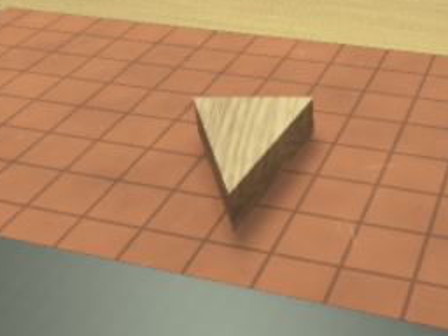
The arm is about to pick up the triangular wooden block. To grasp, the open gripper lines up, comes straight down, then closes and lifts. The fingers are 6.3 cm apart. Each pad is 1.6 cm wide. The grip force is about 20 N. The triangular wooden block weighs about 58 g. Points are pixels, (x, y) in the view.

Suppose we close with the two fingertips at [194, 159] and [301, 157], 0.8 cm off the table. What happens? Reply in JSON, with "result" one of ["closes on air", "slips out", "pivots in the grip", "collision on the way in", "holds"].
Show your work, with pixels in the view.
Way in: clear.
The fingers overlap it by 1.7 cm from their tips.
Width at the pads: 4.8 cm
Once gripped, the pads press on it about 20° from head-on.
Weight: about 58 g
Center of mass: [247, 143], 0.9 cm horizontally from the middle of where it's gripped
The pads can hold that.
Answer: {"result": "holds"}
